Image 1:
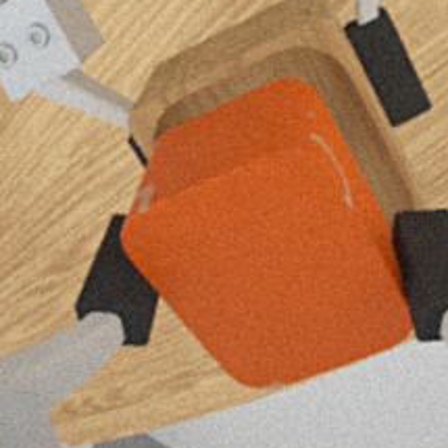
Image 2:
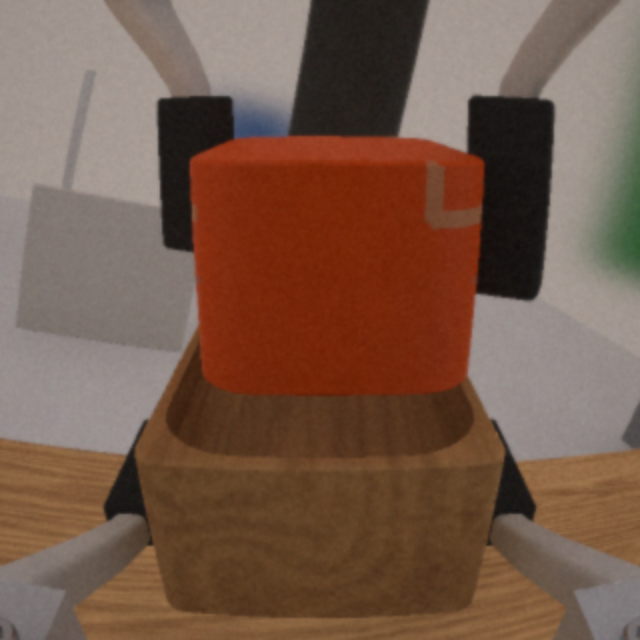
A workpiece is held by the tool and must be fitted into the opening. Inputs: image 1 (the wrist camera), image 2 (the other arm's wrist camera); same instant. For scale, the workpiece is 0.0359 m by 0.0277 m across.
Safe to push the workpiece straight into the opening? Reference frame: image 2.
Yes. It's lined up and straight, so guide it straight in.

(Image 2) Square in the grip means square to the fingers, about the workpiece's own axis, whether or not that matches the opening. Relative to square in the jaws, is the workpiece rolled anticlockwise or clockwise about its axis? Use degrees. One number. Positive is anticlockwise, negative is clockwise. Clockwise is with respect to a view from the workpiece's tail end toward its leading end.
+27
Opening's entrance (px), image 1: (288, 182)
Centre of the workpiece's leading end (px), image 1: (275, 198)
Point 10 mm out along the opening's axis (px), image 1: (289, 216)
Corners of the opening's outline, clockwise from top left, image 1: (133, 121), (325, 27), (428, 230), (258, 301)
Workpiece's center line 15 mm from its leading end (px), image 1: (275, 257)
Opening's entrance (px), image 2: (319, 362)
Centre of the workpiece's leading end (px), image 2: (333, 325)
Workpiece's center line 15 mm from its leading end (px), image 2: (334, 206)
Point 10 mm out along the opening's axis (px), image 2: (319, 290)
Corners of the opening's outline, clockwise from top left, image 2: (216, 304), (422, 304), (492, 451), (147, 451)
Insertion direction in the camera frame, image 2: [0.00, 0.97, 0.25]
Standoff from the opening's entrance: 6 mm
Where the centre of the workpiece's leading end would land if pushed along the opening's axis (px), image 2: (332, 367)
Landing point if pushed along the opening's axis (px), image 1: (275, 179)

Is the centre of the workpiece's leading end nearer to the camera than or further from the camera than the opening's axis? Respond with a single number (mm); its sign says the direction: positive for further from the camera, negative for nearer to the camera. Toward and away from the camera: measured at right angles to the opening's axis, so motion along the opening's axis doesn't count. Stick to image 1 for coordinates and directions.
-1
